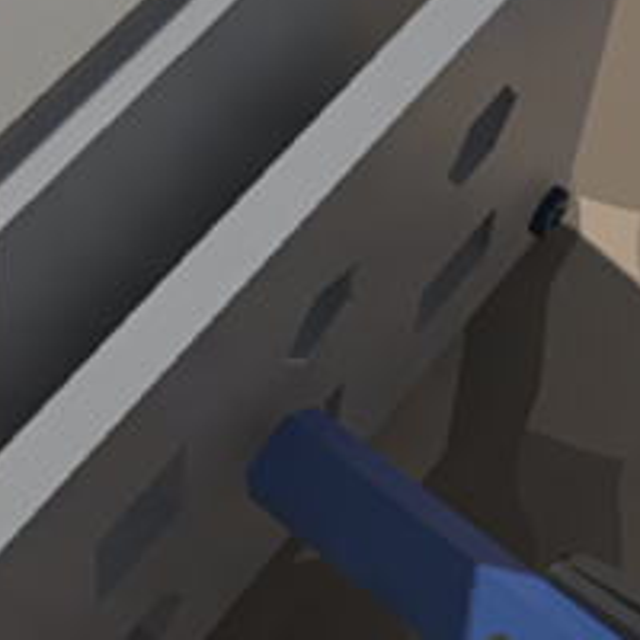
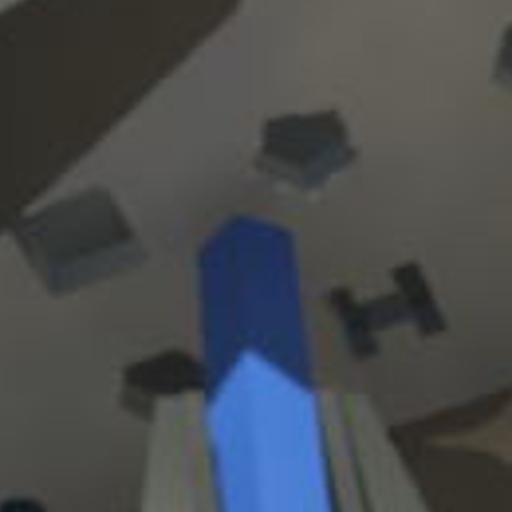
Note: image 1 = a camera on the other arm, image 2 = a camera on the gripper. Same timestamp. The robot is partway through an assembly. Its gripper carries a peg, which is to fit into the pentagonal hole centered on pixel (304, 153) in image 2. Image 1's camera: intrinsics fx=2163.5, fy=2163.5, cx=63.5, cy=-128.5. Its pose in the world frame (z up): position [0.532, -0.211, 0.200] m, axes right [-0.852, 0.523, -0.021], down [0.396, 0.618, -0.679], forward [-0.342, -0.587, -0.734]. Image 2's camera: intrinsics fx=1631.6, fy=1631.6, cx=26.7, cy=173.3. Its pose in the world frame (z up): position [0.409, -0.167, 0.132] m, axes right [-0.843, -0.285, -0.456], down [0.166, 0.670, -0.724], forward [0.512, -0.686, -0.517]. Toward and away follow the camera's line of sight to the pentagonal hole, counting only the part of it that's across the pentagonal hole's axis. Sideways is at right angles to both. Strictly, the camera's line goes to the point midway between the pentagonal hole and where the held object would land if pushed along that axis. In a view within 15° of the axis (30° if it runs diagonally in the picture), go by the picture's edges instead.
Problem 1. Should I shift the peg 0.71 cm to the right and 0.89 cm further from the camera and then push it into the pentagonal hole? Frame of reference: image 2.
Not yet. That move goes the wrong way. Swing the peg's back end 2 degrees to the right, pivoting on its tip. Twist it 26 degrees anticlockwise, as seen from its back end. Move the peg 0.71 cm to the right and 0.89 cm nearer to the camera. Then slide it straight in.
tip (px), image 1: (277,449)
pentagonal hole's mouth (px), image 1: (323,317)
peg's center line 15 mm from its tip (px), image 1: (422,564)
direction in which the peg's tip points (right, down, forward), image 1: [-0.73, -0.49, 0.47]
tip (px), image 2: (248,252)
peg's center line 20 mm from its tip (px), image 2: (262,396)
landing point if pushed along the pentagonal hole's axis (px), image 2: (245,237)
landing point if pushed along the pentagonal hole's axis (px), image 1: (255,433)
